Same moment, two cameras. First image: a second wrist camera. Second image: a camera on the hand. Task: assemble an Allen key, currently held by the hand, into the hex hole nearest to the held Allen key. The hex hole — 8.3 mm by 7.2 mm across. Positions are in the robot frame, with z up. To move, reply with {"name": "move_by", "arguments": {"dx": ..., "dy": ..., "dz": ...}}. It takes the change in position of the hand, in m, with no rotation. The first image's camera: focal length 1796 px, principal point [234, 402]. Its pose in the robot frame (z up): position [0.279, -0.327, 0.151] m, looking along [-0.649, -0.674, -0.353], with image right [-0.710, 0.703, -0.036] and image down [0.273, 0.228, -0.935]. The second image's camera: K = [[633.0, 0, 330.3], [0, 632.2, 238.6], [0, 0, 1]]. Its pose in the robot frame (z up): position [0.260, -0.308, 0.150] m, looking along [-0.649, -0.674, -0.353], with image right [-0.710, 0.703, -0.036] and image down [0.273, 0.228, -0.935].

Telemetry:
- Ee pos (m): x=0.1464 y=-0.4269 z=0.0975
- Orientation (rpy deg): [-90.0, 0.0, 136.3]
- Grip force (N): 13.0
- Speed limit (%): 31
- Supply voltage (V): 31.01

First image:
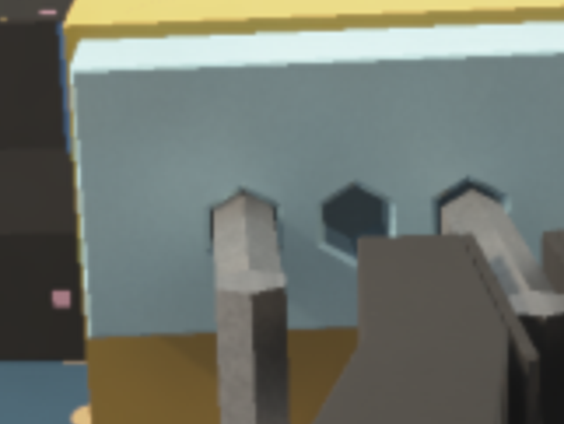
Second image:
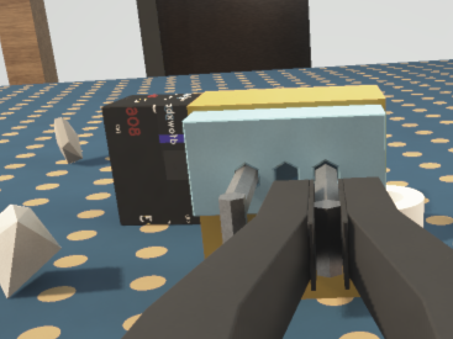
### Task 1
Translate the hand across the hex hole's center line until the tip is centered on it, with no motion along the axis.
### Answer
{"name": "move_by", "arguments": {"dx": 0.0000, "dy": 0.0000, "dz": 0.0000}}
